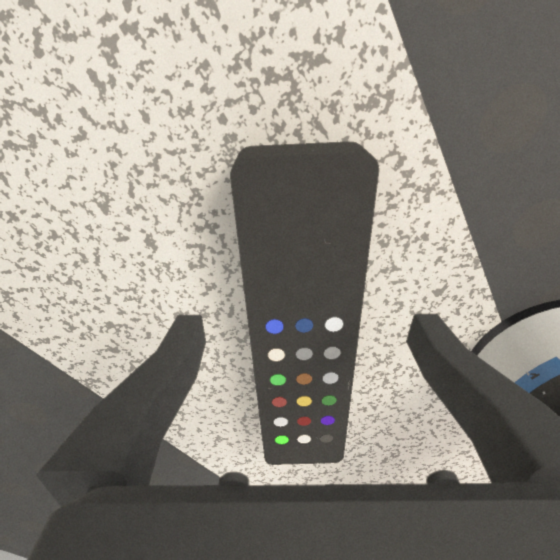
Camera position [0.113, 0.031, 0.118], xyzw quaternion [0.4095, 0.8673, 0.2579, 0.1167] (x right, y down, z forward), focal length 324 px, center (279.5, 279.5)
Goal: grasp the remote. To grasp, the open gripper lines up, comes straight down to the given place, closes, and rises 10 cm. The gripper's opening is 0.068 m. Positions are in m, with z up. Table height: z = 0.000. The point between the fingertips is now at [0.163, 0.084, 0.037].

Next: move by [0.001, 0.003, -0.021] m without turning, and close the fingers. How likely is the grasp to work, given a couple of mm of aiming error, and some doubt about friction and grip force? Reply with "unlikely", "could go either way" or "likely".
could go either way

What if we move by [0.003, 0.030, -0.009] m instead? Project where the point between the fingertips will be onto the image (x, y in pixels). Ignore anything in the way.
[358, 355]

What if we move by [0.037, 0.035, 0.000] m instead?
[309, 421]
